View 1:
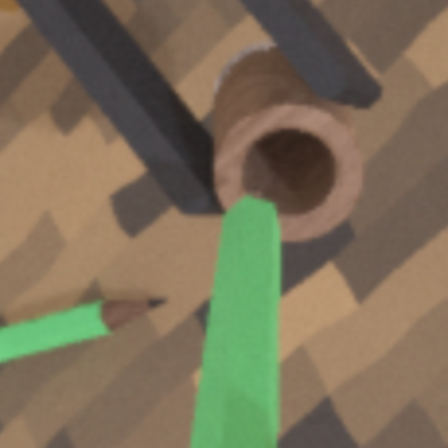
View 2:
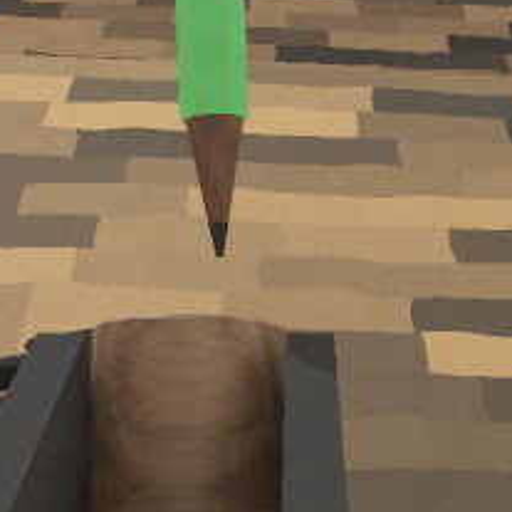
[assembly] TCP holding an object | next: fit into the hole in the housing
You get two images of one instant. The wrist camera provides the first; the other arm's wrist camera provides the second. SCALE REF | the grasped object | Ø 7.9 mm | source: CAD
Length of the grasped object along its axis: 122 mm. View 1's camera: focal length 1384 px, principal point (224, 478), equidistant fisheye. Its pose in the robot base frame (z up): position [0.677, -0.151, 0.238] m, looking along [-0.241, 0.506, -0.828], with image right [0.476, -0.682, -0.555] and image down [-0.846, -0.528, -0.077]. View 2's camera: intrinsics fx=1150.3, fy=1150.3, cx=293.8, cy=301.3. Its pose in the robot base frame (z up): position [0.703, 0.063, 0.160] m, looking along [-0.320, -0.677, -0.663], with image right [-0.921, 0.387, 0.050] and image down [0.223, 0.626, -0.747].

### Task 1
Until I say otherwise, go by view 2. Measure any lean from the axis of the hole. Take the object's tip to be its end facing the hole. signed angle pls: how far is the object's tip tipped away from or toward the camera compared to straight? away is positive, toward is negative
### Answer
+7.0°

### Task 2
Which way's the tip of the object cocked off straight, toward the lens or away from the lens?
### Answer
Away

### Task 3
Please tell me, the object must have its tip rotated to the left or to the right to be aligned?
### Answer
To the left.

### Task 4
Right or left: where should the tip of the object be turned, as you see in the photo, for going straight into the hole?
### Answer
left

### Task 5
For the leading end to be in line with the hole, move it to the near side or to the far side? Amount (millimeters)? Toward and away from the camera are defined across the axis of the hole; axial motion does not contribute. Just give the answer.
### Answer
4.4 mm to the far side

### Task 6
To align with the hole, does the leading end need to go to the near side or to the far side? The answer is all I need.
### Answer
far side
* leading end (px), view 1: (254, 191)
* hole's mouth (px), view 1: (289, 175)
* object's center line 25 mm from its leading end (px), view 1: (250, 243)
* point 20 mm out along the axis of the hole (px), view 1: (297, 229)
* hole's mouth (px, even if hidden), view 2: (190, 327)
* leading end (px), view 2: (219, 257)
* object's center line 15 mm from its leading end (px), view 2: (214, 127)
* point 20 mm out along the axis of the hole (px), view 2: (193, 162)
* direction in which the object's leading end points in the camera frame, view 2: [0.04, 1.00, -0.03]
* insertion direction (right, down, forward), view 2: [0.00, 0.99, -0.16]
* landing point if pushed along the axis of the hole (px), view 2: (219, 322)
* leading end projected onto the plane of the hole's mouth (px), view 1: (252, 172)
